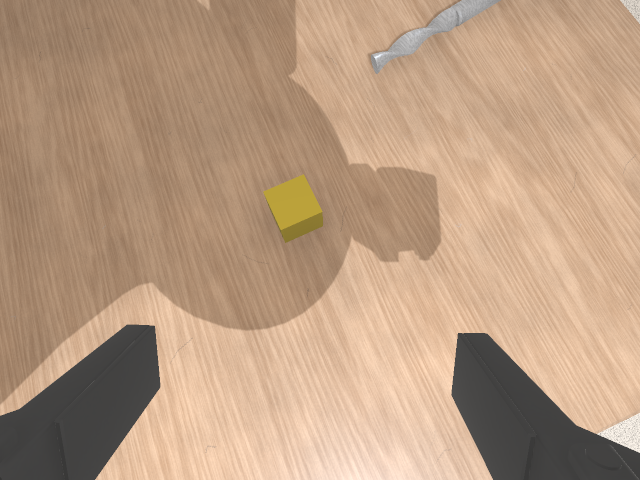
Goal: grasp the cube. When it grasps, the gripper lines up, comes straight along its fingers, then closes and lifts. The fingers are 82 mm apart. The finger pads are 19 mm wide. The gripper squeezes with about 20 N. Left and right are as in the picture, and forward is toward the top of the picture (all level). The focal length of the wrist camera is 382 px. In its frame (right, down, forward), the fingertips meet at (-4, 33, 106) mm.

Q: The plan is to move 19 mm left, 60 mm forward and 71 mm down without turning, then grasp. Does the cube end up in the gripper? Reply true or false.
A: false
